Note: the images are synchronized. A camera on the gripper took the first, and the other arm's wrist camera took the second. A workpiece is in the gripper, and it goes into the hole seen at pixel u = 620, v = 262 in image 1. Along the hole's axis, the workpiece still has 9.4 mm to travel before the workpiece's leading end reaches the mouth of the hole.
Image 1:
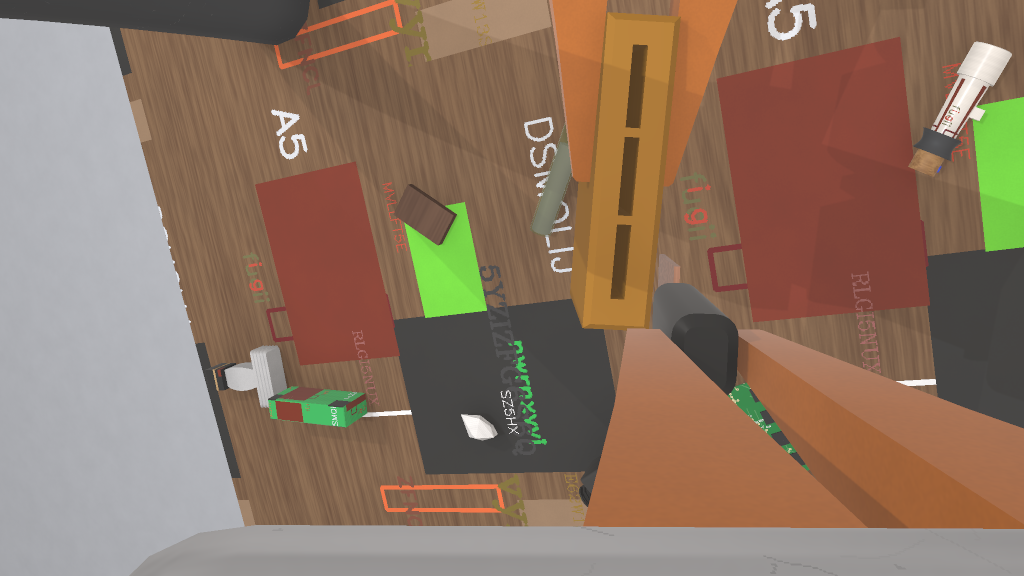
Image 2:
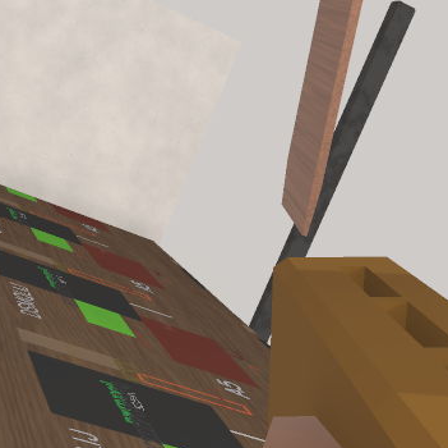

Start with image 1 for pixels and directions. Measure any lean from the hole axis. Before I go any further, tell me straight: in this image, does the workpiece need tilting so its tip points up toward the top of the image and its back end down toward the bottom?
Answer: Yes

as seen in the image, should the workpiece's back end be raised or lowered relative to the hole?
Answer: it should be lowered.

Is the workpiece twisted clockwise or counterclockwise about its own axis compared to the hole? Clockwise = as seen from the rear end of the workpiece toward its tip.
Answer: counterclockwise

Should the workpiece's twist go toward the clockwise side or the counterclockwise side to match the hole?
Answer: clockwise

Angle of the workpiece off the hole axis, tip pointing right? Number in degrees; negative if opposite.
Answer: 8

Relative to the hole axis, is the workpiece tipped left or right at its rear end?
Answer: left

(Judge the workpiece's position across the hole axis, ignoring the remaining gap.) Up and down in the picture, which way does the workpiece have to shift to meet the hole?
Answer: Up

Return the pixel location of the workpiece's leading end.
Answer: (659, 286)

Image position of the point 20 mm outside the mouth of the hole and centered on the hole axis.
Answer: (630, 274)

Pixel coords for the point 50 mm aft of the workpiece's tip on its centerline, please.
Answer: (671, 305)

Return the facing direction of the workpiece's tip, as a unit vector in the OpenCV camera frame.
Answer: [0.13, -0.10, 0.99]

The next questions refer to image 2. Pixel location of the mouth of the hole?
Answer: (367, 280)

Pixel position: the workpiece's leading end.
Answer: (293, 219)

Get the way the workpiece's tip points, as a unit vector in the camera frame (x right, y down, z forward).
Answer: [-0.15, 0.91, 0.39]

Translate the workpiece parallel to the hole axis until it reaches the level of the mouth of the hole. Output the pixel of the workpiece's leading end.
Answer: (291, 273)

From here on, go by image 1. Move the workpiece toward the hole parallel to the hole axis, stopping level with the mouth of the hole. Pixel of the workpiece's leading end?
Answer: (653, 280)

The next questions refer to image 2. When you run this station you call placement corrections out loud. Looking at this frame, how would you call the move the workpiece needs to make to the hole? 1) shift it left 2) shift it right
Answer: 2

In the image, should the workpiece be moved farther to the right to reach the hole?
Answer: Yes

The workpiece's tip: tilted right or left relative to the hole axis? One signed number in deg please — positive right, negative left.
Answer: -10

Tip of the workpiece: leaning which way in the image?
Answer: Left
